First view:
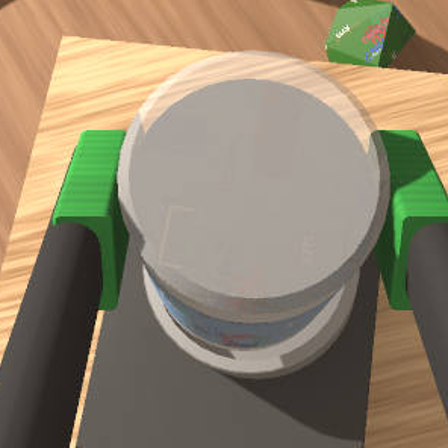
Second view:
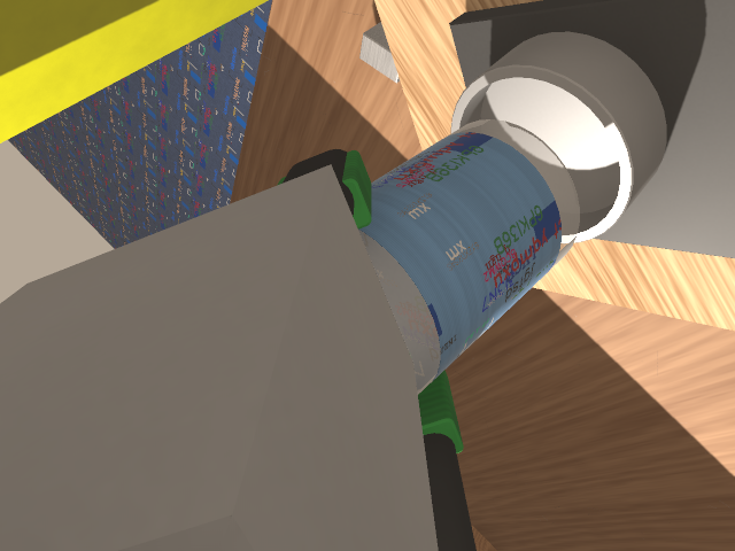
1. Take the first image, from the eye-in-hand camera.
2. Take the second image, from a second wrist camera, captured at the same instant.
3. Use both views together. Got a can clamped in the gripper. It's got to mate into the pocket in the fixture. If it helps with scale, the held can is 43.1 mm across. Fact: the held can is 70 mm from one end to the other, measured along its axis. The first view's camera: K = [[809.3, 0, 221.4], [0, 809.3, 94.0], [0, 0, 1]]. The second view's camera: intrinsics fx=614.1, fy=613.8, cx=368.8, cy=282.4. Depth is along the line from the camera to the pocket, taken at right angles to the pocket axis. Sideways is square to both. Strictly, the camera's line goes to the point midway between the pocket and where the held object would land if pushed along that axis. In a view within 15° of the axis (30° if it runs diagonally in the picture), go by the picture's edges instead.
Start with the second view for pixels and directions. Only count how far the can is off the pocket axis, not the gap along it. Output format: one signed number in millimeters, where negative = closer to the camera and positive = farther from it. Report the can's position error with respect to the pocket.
-2.4

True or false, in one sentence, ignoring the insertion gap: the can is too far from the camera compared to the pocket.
False, it is not too far from the camera.

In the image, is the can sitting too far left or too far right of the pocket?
Right

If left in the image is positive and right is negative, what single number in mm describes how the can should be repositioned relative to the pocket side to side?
+1.5 mm

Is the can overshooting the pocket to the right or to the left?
right

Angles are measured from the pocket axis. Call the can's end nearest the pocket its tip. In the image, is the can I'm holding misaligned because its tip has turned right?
Yes

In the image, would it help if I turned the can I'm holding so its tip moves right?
No

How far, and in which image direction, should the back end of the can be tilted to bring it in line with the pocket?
5.5° to the right

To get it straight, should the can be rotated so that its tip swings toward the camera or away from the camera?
Toward the camera

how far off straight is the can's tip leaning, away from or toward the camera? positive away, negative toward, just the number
+3.9°
